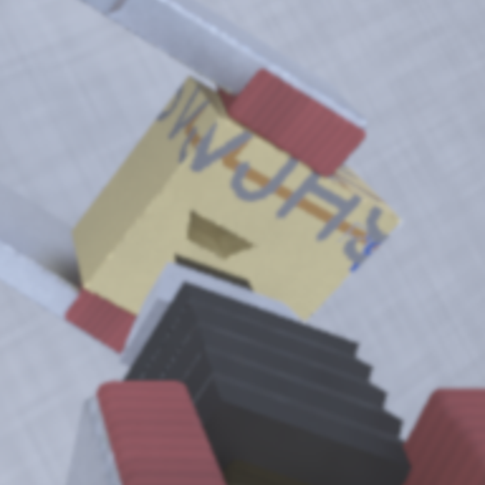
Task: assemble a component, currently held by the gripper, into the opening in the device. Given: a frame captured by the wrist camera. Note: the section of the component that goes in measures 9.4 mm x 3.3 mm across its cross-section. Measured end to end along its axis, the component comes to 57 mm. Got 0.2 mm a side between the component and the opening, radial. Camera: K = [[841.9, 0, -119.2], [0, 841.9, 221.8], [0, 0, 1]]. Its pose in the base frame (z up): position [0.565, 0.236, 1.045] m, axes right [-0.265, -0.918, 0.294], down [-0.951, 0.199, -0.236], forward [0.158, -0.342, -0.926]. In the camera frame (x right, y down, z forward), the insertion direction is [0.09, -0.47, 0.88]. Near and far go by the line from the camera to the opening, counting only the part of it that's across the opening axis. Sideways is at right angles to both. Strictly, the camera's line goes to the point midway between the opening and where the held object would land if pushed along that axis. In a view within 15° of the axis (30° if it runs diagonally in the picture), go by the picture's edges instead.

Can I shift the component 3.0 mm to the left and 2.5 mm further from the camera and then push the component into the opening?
Not yet. That move goes the wrong way. Tilt the component's tail end 3.5° to the right, pivoting on its leading end. Turn it 10.2° clockwise, as seen from its tail end. Move the component 3.0 mm to the right and 2.5 mm further from the camera. Then slide it straight in.
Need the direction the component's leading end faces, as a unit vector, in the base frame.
[0.55, -0.53, -0.64]
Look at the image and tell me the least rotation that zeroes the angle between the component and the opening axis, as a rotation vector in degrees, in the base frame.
[3, 1, 2]
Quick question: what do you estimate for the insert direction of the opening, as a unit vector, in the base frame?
[0.56, -0.47, -0.68]
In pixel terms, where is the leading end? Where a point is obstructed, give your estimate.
(204, 276)
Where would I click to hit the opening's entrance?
(214, 238)
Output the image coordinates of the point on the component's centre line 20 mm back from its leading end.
(241, 386)
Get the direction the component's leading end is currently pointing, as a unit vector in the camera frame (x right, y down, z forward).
[0.15, -0.48, 0.86]
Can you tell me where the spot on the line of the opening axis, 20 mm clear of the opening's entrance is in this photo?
(263, 329)
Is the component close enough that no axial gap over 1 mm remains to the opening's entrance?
No
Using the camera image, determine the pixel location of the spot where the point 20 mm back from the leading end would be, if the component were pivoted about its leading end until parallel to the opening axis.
(255, 385)
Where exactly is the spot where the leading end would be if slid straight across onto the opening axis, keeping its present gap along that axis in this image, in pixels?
(237, 281)
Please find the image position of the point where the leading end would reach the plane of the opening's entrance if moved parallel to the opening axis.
(184, 233)
